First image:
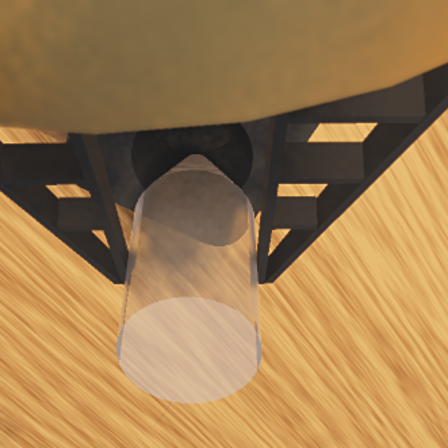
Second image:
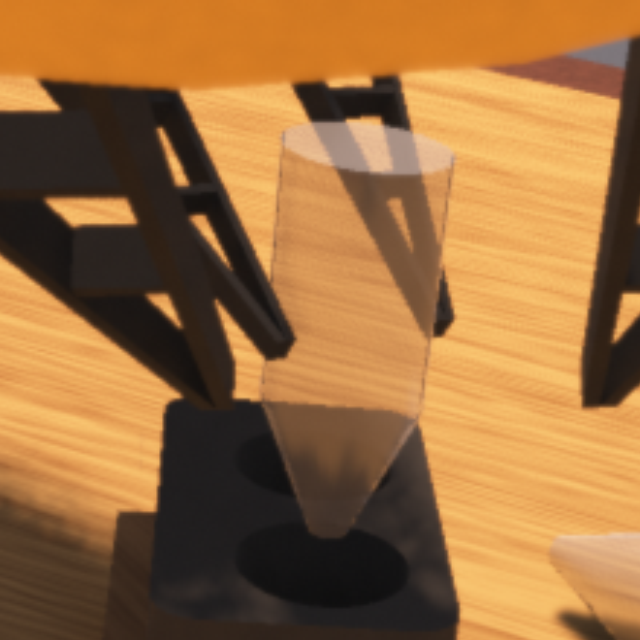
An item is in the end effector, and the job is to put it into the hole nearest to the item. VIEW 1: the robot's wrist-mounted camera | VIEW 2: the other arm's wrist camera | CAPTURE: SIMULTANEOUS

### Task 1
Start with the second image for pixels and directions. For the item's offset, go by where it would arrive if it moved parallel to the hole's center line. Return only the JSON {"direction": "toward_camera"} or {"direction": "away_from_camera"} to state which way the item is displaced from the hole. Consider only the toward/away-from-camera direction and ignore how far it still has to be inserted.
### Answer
{"direction": "away_from_camera"}
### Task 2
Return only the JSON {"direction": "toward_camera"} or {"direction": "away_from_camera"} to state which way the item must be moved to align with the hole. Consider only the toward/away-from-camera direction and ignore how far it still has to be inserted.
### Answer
{"direction": "toward_camera"}
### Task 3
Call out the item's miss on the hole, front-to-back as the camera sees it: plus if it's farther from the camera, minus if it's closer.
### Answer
+1.5 mm
